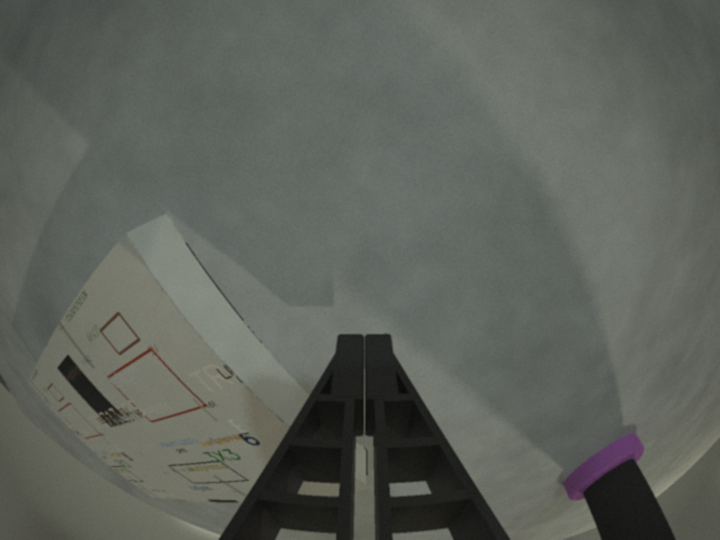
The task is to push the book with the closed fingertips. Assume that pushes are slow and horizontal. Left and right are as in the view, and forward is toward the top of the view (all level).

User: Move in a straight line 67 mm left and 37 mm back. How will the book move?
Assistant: It slides along with almost no turn.
